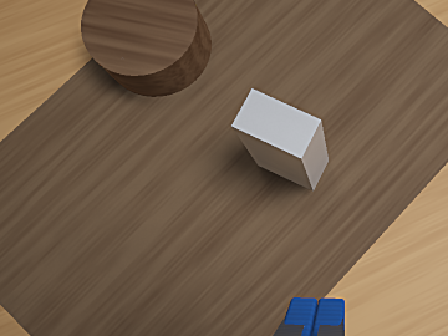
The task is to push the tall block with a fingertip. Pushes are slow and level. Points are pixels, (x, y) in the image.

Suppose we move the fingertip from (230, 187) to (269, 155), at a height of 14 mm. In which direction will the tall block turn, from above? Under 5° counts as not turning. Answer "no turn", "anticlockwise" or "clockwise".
clockwise
